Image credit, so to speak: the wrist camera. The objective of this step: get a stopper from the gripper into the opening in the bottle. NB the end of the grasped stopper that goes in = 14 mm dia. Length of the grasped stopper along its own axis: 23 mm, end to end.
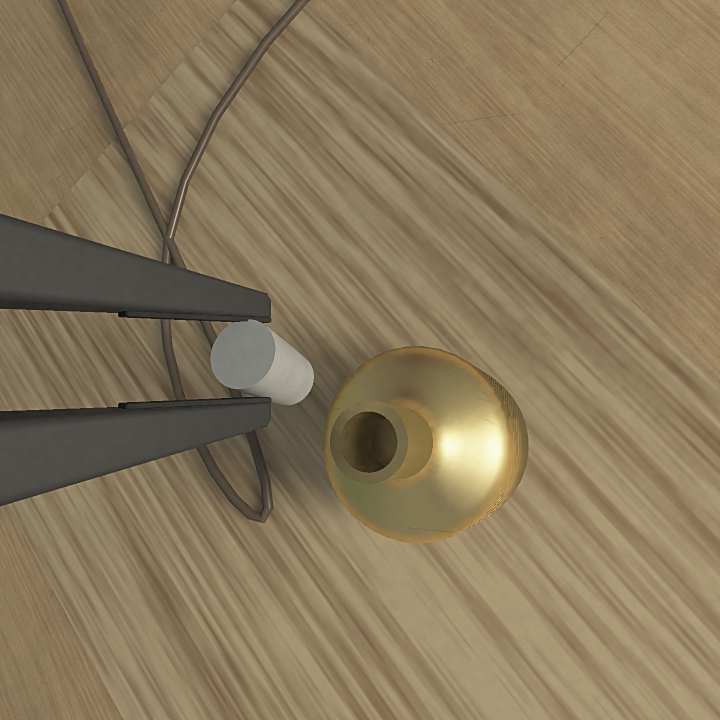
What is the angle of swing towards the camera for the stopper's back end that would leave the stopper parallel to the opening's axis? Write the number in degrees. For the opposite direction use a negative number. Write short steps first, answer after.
Tip at (289, 379)
20 mm back along its center line: (249, 357)
If it were straight, that would be at (246, 369)
The difference has a component of 0.6 px nearer to the camera
At about 4.18 px/mm, that's 0.6 / 4.18 = 0.1 mm
Its back end leans asin(0.1 / 20) = 0° that way
Answer: 0
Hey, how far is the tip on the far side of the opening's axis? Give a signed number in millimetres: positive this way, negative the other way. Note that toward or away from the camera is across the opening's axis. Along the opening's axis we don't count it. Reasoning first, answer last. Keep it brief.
Tip at (289, 379), opening at (368, 441)
Gap along the axis ≈ 5.8 mm
Pushed straight in, it lands at (299, 381)
Its miss has a component of 75.8 px further from the camera
Scale that way ≈ 3.85 px/mm
Offset = 75.8 / 3.85 = 19.7 mm
Answer: 19.7
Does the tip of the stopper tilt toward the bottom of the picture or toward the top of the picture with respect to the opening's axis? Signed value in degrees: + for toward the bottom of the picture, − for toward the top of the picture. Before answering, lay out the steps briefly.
Tip at (289, 379)
20 mm back along its center line: (249, 357)
If it were straight, that would be at (246, 369)
The difference has a component of 12.8 px toward the top of the picture
At about 4.79 px/mm, that's 12.8 / 4.79 = 2.7 mm
Its back end leans asin(2.7 / 20) = 8° that way, so its tip points toward the bottom of the picture
Answer: 8
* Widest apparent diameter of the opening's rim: 61 px
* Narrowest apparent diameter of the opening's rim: 57 px
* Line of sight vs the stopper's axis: 28 deg
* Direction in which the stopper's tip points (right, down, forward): [0.32, 0.25, 0.91]
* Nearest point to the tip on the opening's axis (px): (359, 441)
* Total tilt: 8 deg
